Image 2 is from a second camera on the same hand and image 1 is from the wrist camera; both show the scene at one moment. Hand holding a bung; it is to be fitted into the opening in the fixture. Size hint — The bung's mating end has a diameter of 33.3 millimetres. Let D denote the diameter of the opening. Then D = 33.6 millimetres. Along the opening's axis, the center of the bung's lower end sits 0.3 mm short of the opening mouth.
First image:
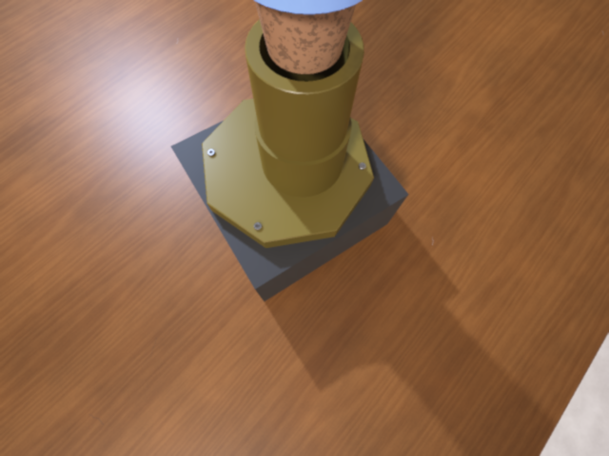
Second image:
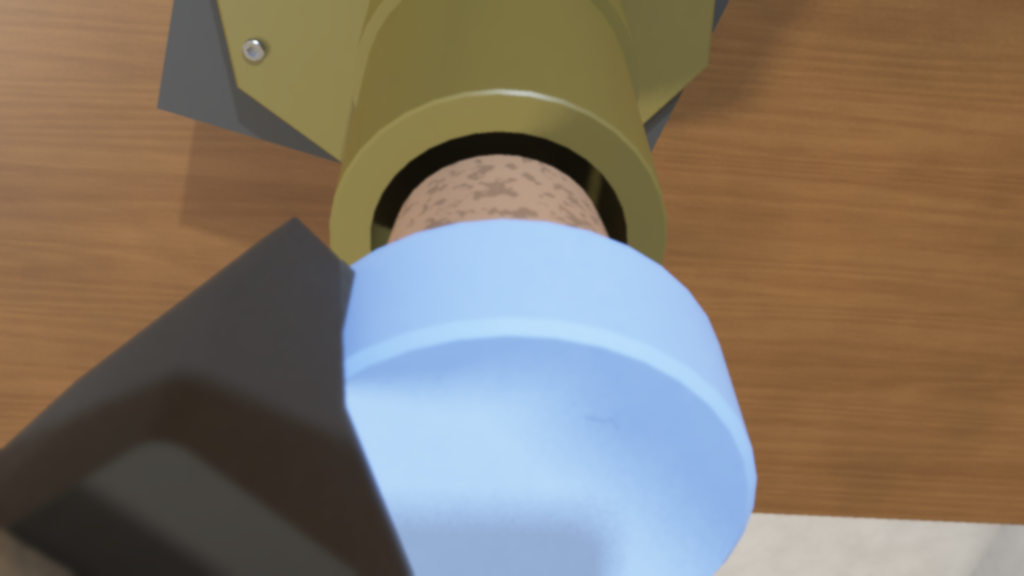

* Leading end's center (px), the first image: (304, 45)
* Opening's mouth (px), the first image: (304, 45)
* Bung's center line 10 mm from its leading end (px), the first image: (305, 19)
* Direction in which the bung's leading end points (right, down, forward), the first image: [-0.02, 0.35, 0.94]
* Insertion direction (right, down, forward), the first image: [-0.02, 0.34, 0.94]
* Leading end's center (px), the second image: (498, 248)
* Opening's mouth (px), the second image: (499, 246)
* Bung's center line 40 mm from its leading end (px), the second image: (505, 481)
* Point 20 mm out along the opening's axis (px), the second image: (500, 346)
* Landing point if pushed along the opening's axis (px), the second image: (498, 247)
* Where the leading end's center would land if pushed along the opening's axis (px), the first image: (304, 45)

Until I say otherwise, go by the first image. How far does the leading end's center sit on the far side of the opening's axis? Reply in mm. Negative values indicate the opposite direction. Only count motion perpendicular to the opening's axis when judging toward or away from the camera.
-0.1

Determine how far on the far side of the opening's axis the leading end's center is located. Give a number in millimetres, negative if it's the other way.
-0.1

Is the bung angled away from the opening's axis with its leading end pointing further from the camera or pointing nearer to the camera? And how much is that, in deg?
Nearer, 1°

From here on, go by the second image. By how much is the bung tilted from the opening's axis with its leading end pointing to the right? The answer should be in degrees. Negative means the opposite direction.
0

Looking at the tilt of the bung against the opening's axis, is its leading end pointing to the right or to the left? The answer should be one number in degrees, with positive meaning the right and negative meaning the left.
0
